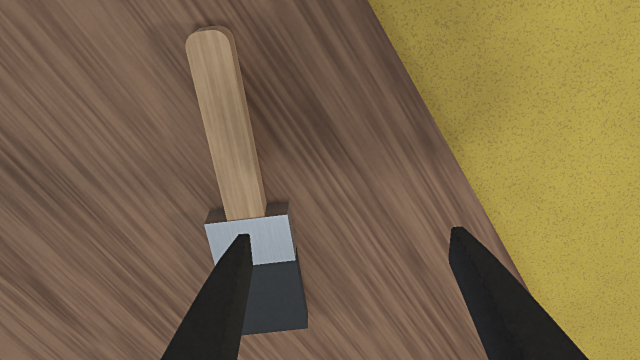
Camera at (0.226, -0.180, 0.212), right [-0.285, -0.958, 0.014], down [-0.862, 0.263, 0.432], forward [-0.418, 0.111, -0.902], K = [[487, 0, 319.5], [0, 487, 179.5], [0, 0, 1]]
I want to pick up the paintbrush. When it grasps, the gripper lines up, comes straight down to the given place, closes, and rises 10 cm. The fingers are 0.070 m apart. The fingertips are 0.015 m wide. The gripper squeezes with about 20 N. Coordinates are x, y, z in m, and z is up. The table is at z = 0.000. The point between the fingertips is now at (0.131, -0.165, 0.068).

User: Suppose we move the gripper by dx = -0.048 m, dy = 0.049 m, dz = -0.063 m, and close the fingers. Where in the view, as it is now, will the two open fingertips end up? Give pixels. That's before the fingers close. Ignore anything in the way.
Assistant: (208, 278) and (342, 273)

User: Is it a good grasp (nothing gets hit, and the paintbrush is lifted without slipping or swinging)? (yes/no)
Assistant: yes
